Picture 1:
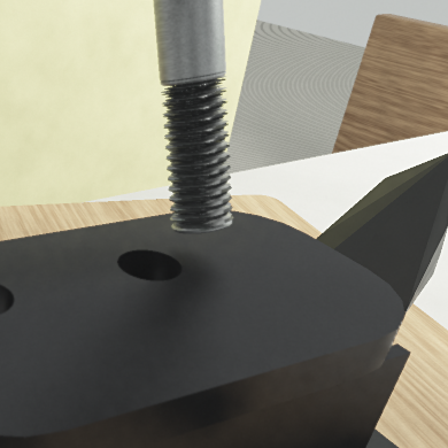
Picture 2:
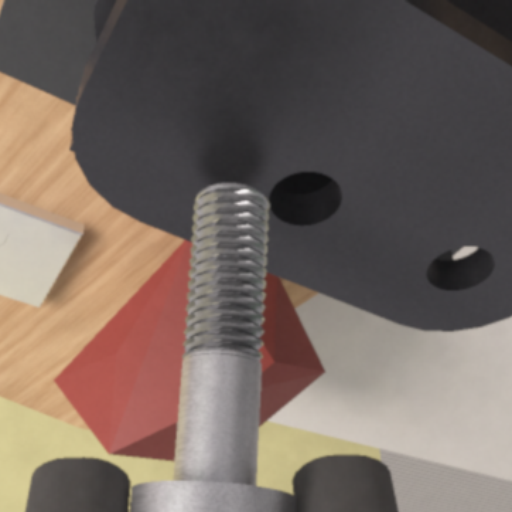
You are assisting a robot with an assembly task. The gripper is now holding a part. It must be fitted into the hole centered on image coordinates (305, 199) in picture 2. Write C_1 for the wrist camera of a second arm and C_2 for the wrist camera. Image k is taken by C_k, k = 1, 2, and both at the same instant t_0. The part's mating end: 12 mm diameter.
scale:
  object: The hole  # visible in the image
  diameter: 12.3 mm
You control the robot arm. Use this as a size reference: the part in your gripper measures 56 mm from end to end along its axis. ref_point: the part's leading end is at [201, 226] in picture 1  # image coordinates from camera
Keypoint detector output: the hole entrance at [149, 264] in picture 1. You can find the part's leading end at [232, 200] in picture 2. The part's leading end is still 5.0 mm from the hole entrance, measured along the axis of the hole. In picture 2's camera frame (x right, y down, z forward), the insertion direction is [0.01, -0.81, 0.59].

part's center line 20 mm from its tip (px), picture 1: [195, 118]
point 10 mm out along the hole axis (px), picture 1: [158, 215]
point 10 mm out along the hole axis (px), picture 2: [308, 243]
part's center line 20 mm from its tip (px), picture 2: [224, 319]
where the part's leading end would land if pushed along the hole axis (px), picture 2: [232, 179]
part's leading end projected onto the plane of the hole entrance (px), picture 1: [196, 249]
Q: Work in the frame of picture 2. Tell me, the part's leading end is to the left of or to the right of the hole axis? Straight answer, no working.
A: left
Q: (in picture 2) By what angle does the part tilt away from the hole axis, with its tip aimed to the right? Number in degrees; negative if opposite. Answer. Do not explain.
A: 4
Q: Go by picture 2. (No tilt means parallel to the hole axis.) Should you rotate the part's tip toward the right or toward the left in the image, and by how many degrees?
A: Toward the left, 4°
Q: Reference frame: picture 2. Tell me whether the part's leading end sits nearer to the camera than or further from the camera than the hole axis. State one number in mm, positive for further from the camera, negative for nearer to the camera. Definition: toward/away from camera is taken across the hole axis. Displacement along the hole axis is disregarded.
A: -5.4
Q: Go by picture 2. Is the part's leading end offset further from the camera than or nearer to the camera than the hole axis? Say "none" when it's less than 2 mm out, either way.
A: nearer
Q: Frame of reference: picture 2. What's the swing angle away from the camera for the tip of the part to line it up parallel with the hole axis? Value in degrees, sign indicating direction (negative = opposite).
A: 17
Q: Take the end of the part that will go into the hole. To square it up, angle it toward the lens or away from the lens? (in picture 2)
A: Away from the lens
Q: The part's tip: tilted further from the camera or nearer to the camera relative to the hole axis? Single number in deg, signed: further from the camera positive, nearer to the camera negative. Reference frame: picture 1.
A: -9
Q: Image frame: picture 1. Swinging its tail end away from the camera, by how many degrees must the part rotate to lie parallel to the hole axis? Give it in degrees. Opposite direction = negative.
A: -9
